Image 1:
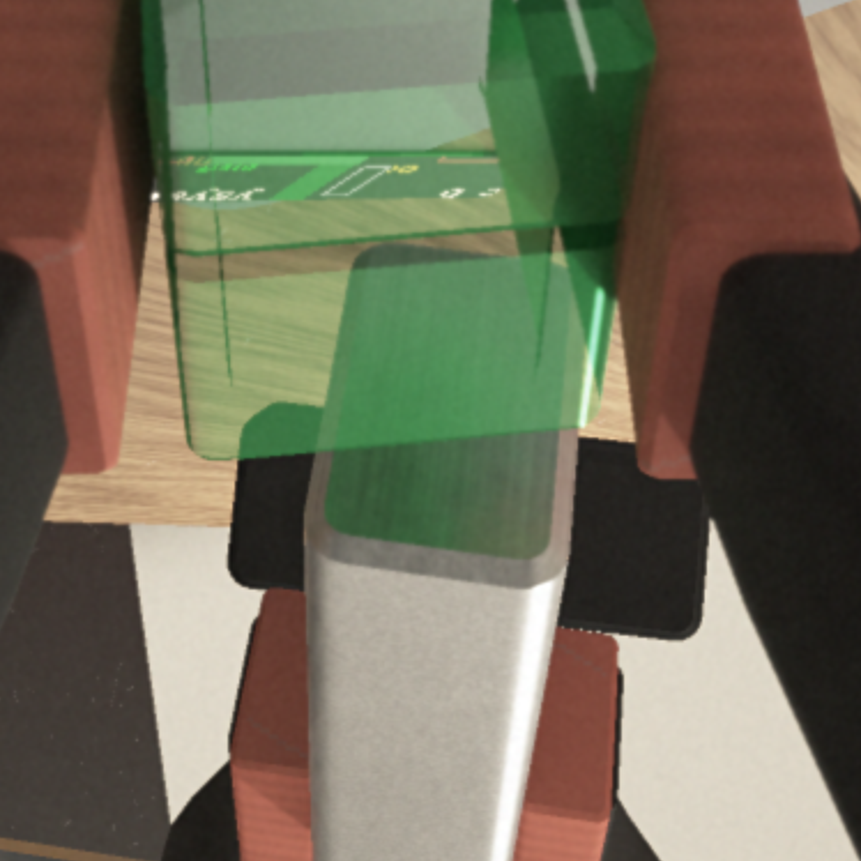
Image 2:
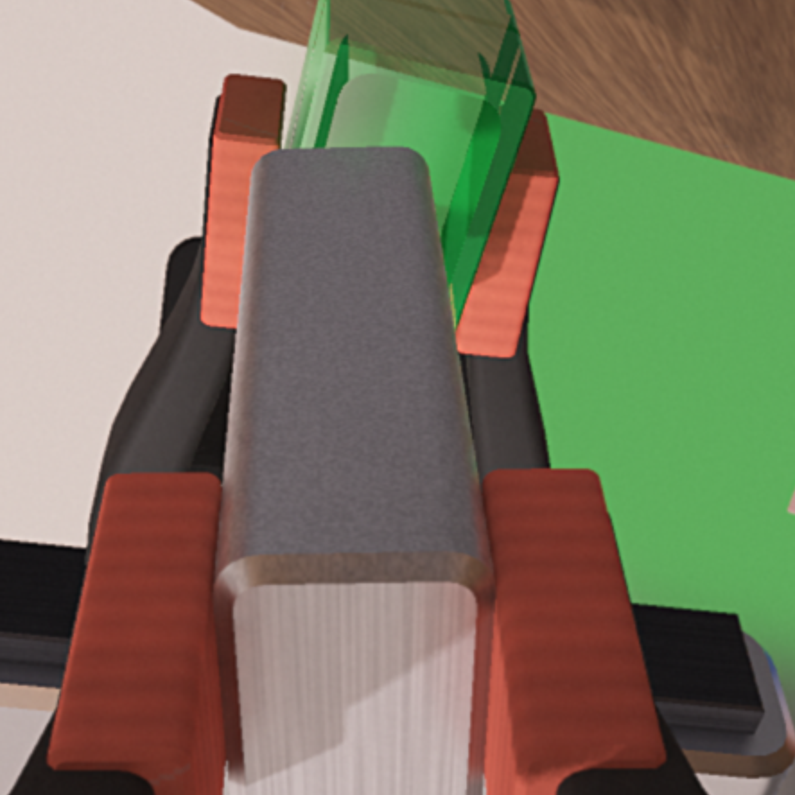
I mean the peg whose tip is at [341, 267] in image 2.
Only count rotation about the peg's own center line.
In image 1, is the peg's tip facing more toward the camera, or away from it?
toward
